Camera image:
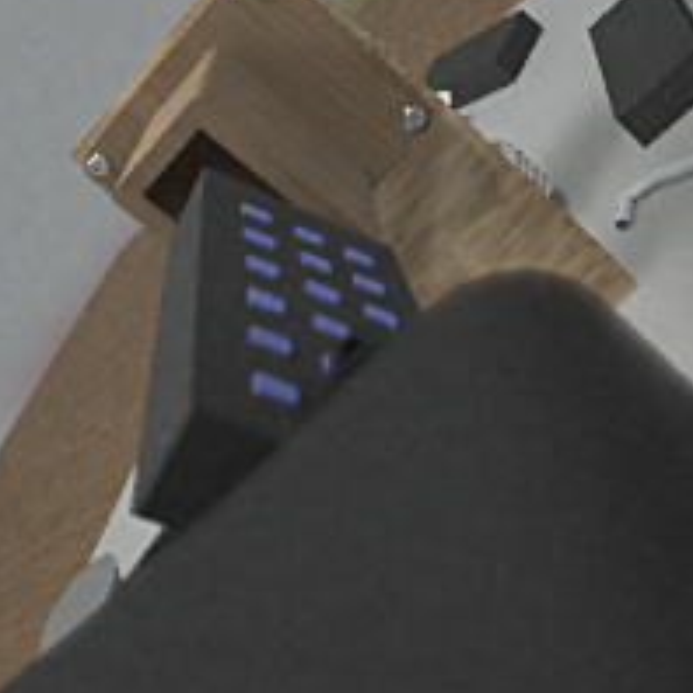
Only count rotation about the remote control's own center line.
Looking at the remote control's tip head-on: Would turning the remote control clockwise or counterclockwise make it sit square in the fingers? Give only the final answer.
Counterclockwise
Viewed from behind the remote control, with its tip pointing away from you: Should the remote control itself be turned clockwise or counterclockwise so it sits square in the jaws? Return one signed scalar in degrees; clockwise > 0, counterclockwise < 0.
15.3
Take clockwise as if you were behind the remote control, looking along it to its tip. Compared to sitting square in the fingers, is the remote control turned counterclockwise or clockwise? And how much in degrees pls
Counterclockwise, 15.3°
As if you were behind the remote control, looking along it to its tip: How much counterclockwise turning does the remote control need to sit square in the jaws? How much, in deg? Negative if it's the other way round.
-15.3
